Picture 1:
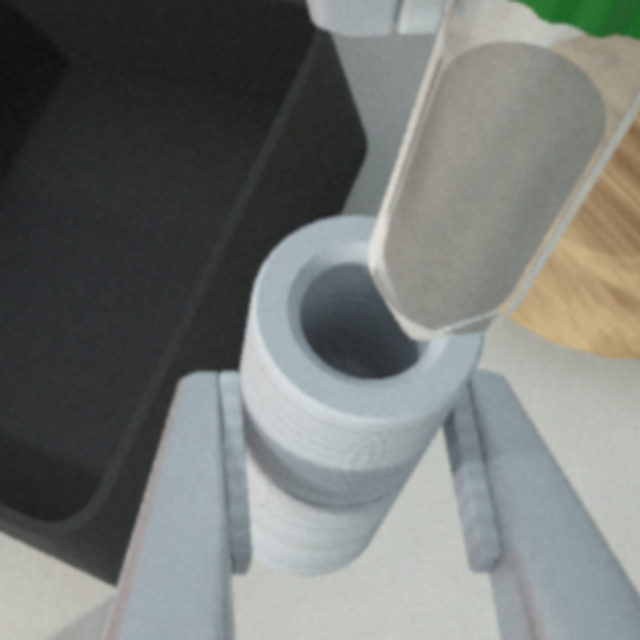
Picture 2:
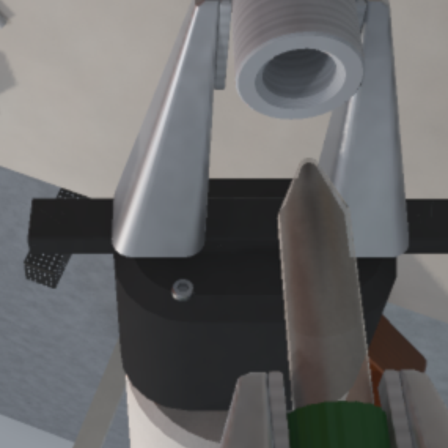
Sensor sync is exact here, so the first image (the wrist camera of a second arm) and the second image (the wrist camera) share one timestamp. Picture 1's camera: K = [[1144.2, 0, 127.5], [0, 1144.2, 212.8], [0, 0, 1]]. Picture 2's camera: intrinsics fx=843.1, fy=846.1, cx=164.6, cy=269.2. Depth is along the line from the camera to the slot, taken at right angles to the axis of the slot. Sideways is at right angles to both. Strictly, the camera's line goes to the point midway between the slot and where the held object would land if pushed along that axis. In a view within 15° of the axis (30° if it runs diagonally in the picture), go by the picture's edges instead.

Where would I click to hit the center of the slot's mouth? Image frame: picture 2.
(299,80)
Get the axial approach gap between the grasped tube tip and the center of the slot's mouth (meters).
0.0112 m
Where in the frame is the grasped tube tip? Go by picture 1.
(419,324)
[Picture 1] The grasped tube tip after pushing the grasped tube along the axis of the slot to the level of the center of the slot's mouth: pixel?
(393,381)
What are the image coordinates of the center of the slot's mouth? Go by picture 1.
(368,312)
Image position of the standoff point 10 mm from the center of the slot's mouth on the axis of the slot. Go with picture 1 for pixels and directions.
(388,257)
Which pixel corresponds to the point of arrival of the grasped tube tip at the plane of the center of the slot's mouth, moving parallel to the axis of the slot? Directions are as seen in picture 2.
(302,106)
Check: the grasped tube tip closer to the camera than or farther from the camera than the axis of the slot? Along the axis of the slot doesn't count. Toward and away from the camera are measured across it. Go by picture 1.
closer
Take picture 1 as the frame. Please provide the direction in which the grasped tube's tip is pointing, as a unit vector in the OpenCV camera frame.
[0.02, 0.52, 0.86]
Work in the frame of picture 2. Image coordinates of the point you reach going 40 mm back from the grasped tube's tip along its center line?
(333,405)
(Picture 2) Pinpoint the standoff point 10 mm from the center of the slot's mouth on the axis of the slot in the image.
(305,131)
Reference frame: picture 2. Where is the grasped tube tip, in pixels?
(308,162)
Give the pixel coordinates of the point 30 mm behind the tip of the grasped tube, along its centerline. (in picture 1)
(531,82)
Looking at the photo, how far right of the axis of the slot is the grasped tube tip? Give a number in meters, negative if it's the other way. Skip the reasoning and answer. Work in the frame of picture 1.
0.0041
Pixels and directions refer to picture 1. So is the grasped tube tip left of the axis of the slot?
no
